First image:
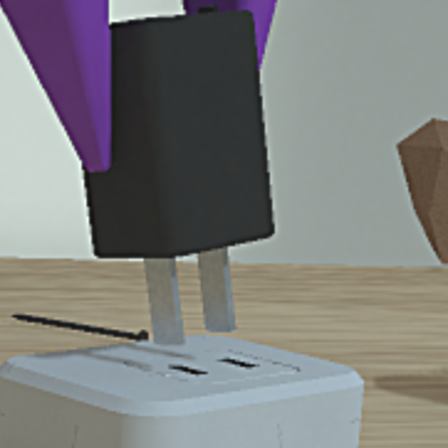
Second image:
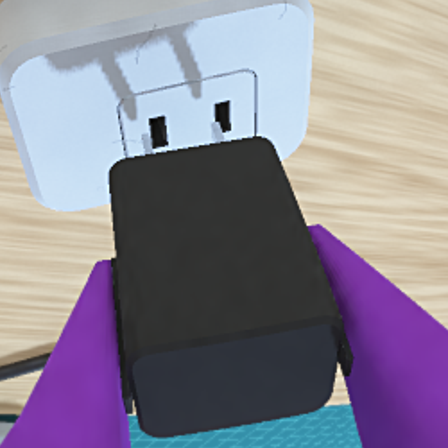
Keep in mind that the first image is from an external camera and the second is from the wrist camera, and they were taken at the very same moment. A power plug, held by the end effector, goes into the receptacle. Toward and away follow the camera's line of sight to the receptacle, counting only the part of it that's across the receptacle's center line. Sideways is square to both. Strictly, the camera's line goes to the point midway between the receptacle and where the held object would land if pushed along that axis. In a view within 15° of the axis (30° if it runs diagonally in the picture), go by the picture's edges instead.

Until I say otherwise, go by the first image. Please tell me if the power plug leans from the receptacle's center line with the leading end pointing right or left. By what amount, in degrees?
10 deg right

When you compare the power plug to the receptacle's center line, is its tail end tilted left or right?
left

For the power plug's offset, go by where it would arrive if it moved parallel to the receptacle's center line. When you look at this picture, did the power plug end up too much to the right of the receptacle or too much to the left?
left

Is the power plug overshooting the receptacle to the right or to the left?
left

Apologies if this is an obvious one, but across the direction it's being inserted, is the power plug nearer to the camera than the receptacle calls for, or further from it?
nearer

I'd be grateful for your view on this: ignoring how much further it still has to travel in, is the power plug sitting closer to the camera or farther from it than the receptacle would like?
closer

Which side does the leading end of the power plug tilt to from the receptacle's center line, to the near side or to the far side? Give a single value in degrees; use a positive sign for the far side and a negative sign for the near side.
-1

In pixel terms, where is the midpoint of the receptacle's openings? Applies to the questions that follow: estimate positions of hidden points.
[212, 366]

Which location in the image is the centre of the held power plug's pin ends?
[195, 338]

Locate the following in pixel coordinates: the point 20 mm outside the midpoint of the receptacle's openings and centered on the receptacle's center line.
[220, 253]

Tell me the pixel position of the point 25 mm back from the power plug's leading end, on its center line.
[179, 194]

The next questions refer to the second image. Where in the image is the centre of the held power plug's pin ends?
[181, 140]

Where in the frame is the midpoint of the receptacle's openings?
[190, 125]

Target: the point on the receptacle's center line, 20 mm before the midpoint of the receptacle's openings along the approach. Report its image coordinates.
[222, 202]

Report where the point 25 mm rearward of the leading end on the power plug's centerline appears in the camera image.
[204, 234]

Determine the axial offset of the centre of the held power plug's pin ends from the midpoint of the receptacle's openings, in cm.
0.5

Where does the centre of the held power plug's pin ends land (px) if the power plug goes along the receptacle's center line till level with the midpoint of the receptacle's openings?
[174, 122]

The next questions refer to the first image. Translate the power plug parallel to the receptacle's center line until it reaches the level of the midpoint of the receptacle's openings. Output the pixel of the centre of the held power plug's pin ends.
[194, 366]
